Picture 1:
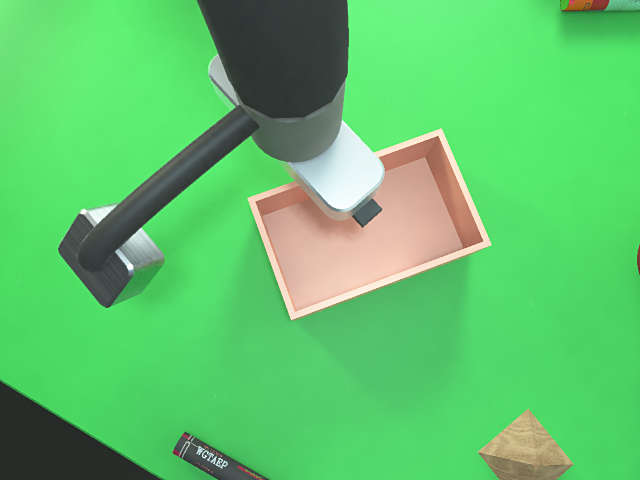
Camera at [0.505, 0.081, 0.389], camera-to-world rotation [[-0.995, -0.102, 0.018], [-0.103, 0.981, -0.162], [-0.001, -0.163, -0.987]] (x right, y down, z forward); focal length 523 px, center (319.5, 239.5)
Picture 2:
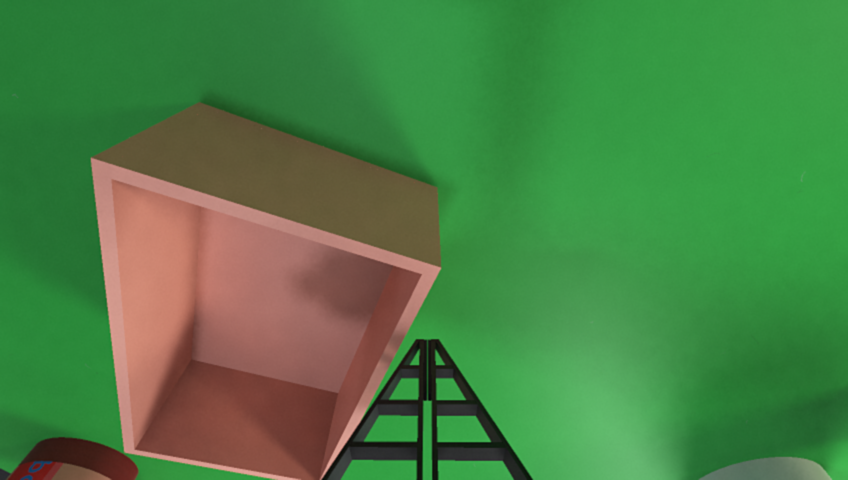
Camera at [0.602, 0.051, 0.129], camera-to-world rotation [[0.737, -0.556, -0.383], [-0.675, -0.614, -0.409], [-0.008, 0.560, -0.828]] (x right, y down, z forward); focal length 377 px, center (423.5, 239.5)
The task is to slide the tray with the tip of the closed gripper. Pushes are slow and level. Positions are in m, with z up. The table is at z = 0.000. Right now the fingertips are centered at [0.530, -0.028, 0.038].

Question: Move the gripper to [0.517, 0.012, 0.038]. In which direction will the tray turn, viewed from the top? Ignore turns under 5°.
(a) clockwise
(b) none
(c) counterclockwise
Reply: c

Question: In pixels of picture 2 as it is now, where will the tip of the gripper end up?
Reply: [316, 299]

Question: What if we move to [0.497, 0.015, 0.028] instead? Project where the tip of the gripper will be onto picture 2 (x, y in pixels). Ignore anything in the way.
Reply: [281, 304]

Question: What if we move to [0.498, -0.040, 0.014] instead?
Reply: [393, 347]

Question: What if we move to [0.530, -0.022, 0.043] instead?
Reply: [415, 346]
